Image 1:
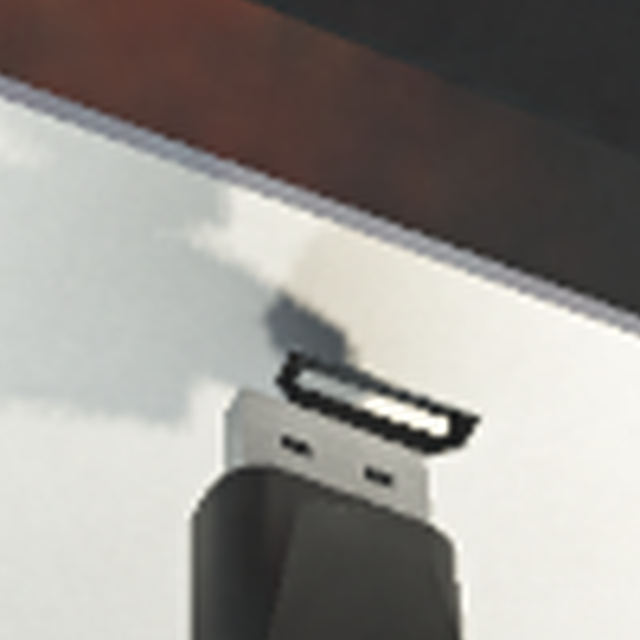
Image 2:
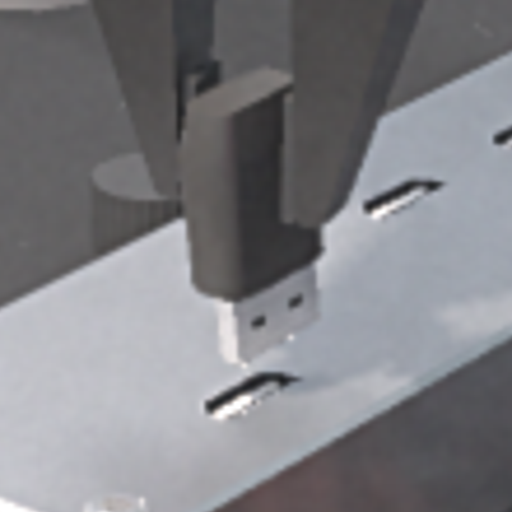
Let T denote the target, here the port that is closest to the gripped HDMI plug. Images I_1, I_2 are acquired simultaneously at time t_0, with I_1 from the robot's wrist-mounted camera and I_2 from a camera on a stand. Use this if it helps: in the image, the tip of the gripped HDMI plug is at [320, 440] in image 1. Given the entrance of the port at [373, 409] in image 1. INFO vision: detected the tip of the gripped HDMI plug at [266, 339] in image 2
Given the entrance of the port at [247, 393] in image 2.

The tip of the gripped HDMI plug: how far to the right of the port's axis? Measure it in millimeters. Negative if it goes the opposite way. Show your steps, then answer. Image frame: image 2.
Tip at [266, 339], port at [247, 393]
Gap along the axis ≈ 5.6 mm
Pushed straight in, it lands at [266, 382]
Its miss has a component of 18.9 px to the right
Scale that way ≈ 8.5 px/mm
Offset = 18.9 / 8.5 = 2.2 mm
Answer: 2.2
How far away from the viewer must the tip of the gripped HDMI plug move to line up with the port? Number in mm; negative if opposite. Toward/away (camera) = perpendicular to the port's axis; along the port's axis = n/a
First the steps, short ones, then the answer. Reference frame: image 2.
Image 2: tip at [266, 339], port at [247, 393]
Image 1: tip at [320, 440], port at [373, 409]
Let g be the gap along the axis, d the offset away from image 2's camera, and s the offset to the right in image 2
s ≈ 2.2 mm
In image 2 it looks 6.4 mm out along the axis: 0.9 g + 0.43 d = 6.4
In image 1 it looks -3.5 mm across the axis (right is positive): -0.96 d - 0.27 s = -3.5
Solving: g = 5.7 mm, d = 3.0 mm
Answer: -3.0
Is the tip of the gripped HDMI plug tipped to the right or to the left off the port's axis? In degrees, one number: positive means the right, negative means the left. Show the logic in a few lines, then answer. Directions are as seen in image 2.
Tip at [266, 339]
30 mm back along its center line: [241, 108]
If it were straight, that would be at [269, 103]
The difference has a component of 28.2 px to the left
At about 8.68 px/mm, that's 28.2 / 8.68 = 3.2 mm
Its rear end leans asin(3.2 / 30) = 6° that way, so its tip points to the right
Answer: 6
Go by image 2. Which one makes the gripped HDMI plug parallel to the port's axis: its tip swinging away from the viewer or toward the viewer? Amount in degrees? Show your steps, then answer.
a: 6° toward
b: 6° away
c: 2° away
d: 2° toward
If it were straight, the gripped HDMI plug would be seen about 65° from end-on
It's seen about 63° from end-on
Its rear end leans 65 - 63 = 2° toward the viewer, so its tip points away from the viewer
Answer: d
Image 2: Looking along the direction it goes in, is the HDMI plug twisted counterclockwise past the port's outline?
No.
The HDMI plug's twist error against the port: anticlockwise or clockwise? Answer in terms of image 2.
The twist error is clockwise.
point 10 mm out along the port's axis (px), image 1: [370, 498]
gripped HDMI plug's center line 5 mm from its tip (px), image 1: [322, 491]
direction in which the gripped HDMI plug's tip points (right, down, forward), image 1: [-0.07, -0.70, 0.71]
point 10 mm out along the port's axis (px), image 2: [248, 316]
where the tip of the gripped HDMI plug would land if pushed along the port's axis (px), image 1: [323, 392]
